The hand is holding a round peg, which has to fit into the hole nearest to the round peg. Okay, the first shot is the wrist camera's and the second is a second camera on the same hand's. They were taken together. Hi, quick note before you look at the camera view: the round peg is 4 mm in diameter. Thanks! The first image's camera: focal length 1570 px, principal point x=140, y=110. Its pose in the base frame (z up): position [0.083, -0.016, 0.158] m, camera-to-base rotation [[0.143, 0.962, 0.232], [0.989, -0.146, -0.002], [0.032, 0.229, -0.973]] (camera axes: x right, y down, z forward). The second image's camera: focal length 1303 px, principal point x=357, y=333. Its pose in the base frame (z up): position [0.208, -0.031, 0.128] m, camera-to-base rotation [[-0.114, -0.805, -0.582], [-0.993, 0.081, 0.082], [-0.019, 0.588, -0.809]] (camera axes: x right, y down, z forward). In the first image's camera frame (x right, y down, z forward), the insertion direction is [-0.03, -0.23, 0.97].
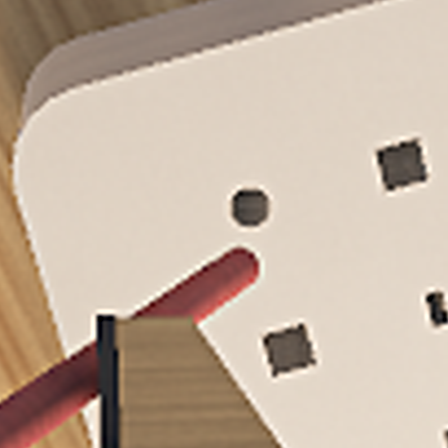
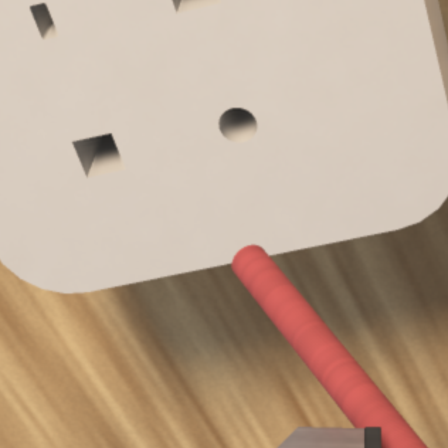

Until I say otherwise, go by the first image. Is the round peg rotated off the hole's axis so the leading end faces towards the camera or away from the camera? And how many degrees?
10.5° away
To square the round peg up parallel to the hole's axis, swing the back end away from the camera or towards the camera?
away
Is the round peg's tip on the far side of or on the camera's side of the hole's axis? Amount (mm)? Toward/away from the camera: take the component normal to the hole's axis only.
3 mm to the camera's side
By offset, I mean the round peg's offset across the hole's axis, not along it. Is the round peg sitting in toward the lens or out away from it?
in
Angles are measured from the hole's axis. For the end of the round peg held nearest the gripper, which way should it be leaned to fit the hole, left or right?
right
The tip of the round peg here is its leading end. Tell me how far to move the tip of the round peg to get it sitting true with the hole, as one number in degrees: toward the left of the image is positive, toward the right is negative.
27.0°
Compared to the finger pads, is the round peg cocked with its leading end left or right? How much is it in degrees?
28.8° right
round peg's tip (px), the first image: x=241, y=266
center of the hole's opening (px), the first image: x=250, y=207
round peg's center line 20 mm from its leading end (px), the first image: x=150, y=330
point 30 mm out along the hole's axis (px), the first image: x=281, y=297
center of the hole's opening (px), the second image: x=238, y=125
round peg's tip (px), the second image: x=249, y=261
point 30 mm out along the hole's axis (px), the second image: x=211, y=257
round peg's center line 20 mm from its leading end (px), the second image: x=333, y=366
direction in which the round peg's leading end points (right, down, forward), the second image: [-0.46, -0.54, 0.70]
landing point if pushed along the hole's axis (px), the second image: x=267, y=142
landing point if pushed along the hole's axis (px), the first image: x=219, y=189
